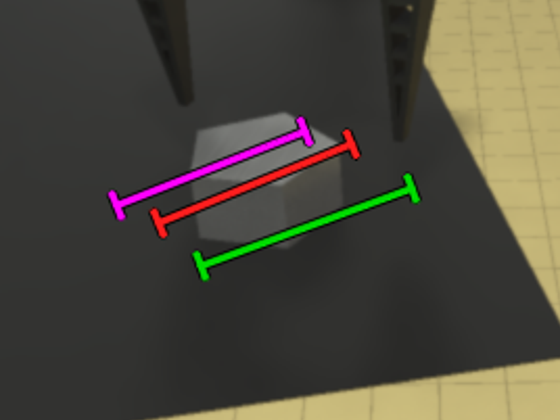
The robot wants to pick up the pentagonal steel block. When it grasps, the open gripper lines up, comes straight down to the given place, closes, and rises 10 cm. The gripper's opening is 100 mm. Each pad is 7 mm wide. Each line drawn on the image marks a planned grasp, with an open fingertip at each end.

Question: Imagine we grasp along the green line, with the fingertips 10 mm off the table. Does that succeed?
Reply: No
